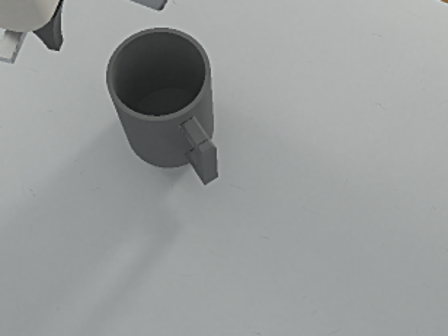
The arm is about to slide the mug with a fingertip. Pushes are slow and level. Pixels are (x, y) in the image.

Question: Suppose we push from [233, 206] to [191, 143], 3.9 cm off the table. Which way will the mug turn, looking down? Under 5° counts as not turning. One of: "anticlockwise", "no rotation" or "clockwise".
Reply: no rotation
